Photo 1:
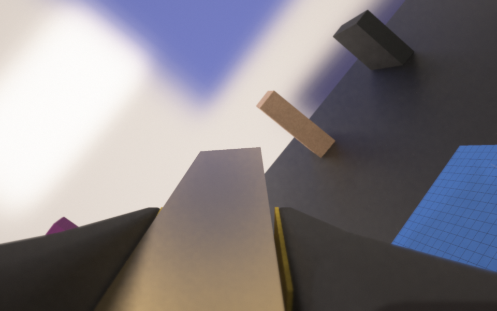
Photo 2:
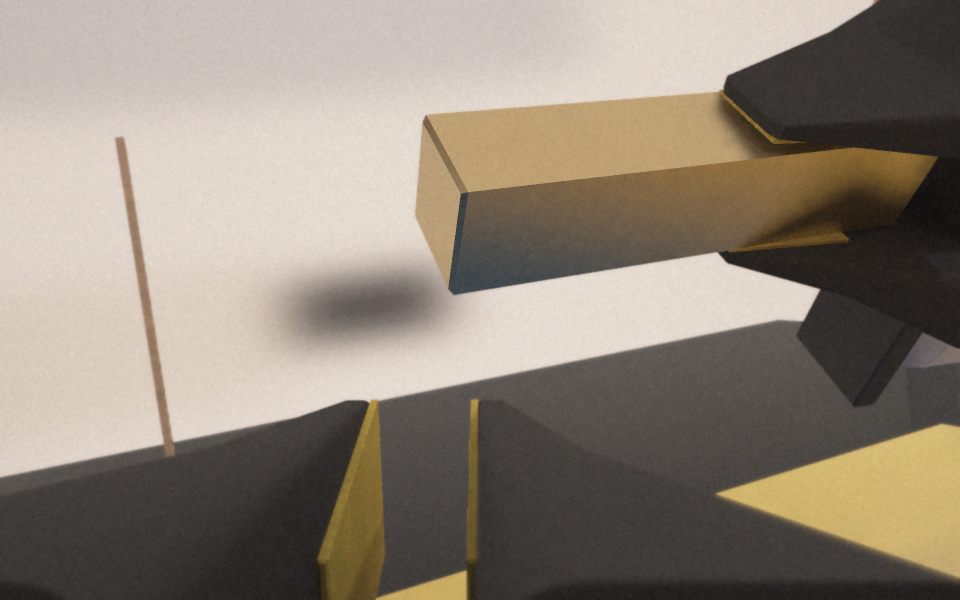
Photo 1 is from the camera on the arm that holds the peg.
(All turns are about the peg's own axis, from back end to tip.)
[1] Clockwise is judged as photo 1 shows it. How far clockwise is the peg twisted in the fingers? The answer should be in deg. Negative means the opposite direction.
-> -4.1
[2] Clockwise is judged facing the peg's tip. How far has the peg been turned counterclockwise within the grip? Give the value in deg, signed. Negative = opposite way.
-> -4.1
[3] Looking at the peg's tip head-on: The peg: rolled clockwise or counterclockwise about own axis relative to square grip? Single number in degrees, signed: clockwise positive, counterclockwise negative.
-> 4.1
